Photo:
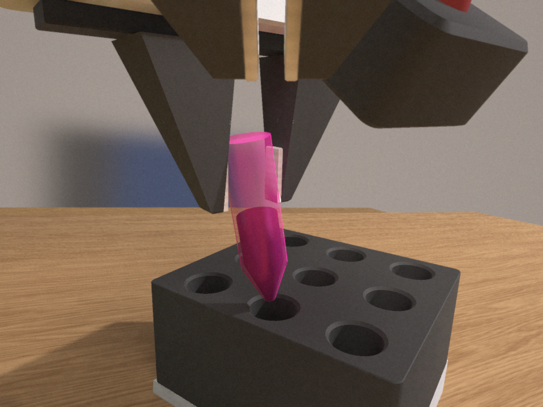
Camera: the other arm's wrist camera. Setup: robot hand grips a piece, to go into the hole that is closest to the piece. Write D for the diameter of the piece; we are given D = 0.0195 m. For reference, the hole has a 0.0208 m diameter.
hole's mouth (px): x=273, y=306
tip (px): x=269, y=298
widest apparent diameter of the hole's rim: 48 px
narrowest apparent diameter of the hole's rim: 24 px
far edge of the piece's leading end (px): x=269, y=295
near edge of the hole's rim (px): x=273, y=319
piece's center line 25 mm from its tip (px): x=261, y=246
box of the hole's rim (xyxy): [249, 294, 297, 319]
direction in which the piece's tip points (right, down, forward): [0.13, 0.93, 0.35]
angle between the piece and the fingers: 11°
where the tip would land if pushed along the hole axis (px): x=269, y=305
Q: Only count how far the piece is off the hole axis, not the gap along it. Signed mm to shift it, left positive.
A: -1.6 mm
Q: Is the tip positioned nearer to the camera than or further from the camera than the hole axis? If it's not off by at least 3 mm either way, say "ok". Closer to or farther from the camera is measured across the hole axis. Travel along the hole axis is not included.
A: ok
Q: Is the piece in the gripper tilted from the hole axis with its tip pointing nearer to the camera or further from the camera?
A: further
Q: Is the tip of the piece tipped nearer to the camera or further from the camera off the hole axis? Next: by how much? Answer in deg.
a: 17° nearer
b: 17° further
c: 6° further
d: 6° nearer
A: c
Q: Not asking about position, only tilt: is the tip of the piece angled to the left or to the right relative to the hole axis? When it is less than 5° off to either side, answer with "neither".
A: right
